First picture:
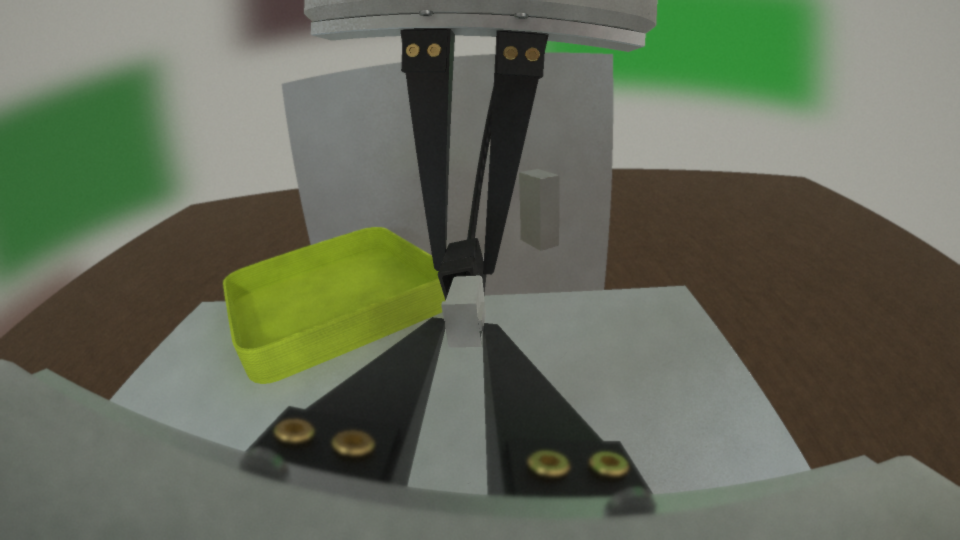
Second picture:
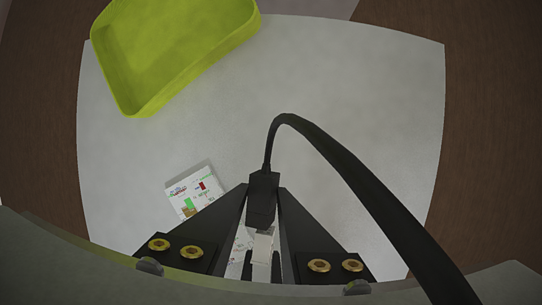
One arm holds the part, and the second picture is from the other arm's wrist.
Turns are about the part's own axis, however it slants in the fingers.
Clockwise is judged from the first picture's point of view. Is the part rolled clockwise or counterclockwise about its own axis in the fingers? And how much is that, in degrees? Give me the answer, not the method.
Counterclockwise, 12 deg

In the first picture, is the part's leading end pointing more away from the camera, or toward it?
Away
